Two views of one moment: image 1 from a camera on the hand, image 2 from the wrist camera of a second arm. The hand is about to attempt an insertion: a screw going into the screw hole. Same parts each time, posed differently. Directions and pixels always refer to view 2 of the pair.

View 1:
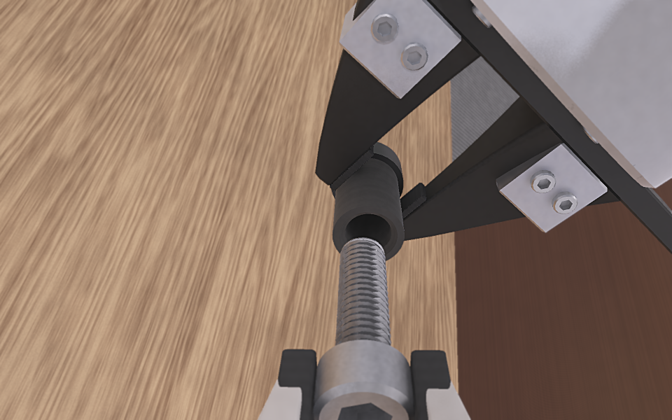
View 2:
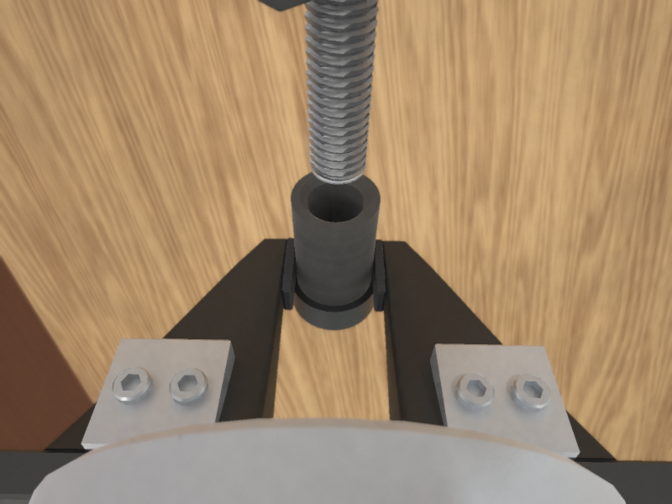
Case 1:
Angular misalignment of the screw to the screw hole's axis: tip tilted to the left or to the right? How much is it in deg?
0.0 degrees
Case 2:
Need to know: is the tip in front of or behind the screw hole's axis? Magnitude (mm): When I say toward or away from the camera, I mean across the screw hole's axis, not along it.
Behind, 2 mm
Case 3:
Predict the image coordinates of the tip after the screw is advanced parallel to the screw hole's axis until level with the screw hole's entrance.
(337, 190)
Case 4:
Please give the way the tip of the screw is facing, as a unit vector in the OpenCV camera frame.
[-0.01, 0.65, 0.76]
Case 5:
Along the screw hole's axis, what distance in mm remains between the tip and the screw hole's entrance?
5 mm

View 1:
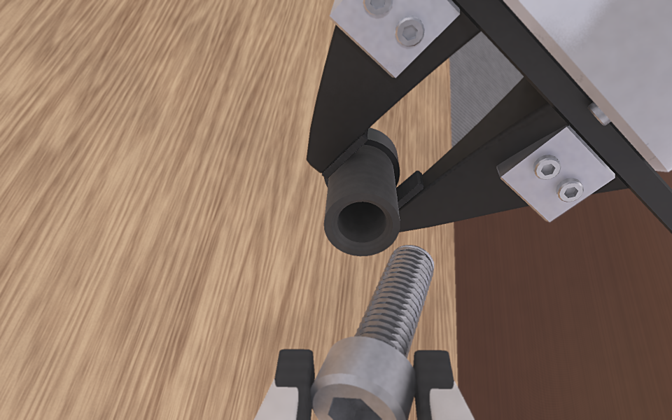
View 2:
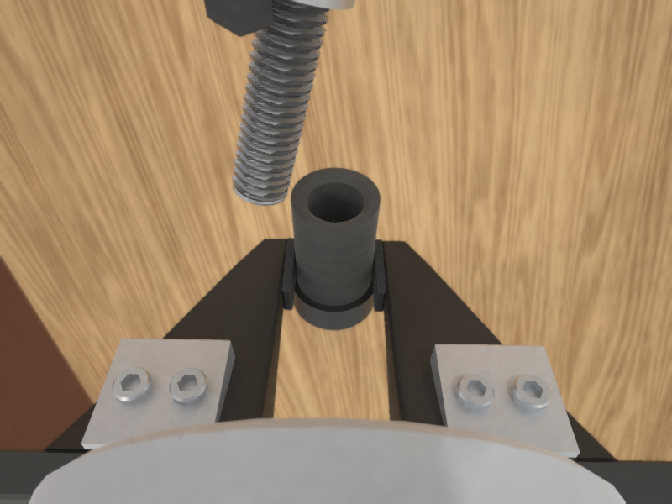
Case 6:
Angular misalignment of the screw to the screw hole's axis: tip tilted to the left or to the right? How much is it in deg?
Left, 15.0 degrees
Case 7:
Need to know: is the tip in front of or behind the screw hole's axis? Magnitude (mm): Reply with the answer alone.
0 mm
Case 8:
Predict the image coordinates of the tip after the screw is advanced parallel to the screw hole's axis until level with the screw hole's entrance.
(261, 202)
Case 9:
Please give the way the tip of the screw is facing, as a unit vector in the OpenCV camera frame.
[-0.26, 0.75, 0.62]
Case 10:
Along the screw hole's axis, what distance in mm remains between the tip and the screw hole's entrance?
3 mm

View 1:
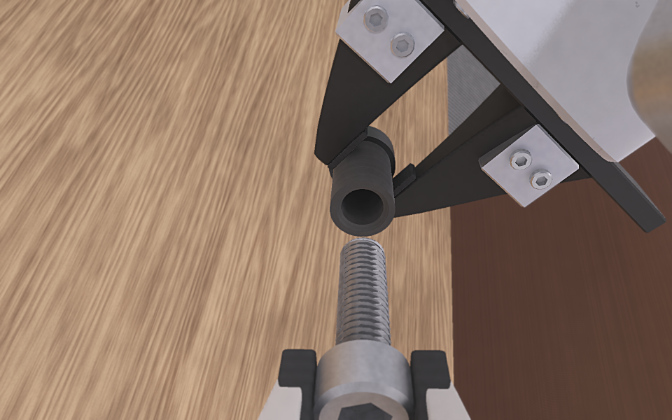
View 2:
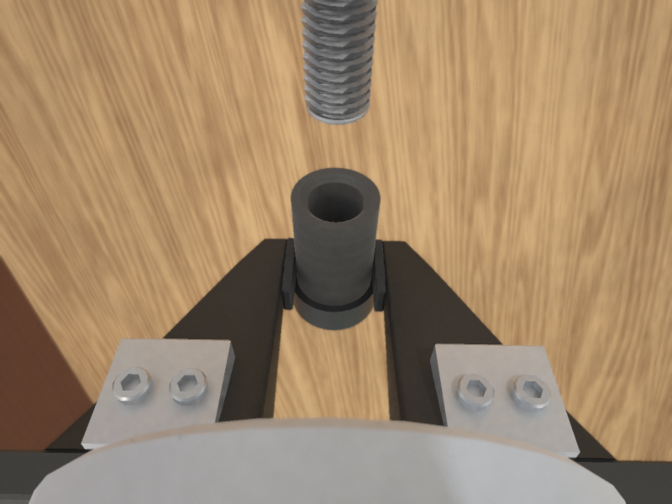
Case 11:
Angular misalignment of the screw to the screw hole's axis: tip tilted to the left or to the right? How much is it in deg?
0.0 degrees
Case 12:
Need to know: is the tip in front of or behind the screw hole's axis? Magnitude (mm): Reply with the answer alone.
0 mm
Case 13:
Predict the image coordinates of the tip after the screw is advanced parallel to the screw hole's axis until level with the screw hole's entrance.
(335, 196)
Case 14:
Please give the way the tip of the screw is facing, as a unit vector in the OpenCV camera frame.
[-0.01, 0.65, 0.76]
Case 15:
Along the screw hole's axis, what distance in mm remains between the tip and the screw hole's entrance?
18 mm

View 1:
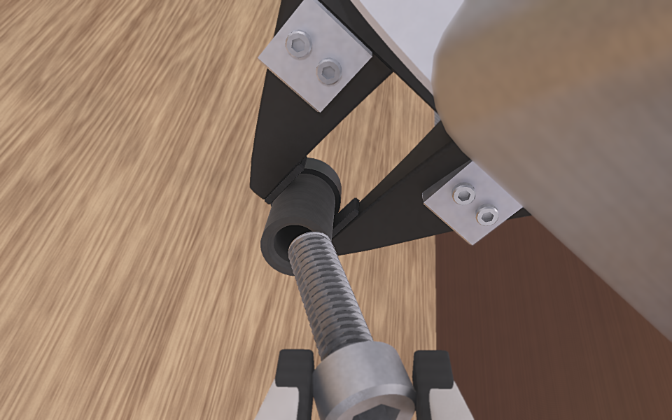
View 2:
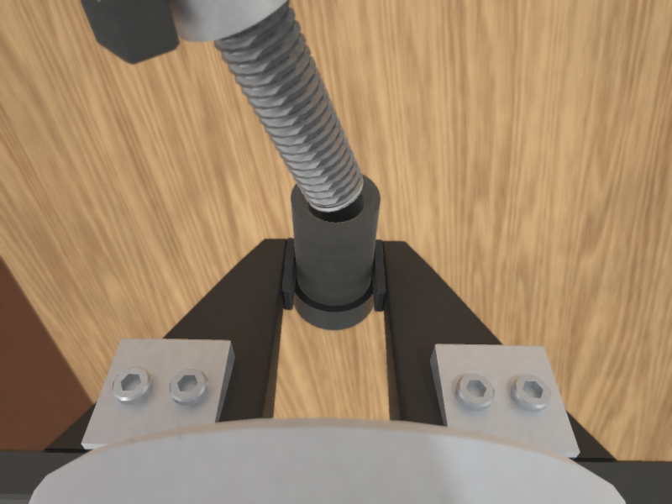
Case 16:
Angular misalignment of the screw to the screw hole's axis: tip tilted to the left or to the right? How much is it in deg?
Right, 19.6 degrees
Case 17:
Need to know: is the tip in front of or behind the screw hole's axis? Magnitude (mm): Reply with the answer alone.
In front, 6 mm
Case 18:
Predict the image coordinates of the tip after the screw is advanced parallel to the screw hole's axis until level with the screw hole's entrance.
(334, 220)
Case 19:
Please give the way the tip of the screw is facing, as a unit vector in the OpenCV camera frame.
[0.32, 0.54, 0.78]
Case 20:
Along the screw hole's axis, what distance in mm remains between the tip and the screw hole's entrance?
7 mm
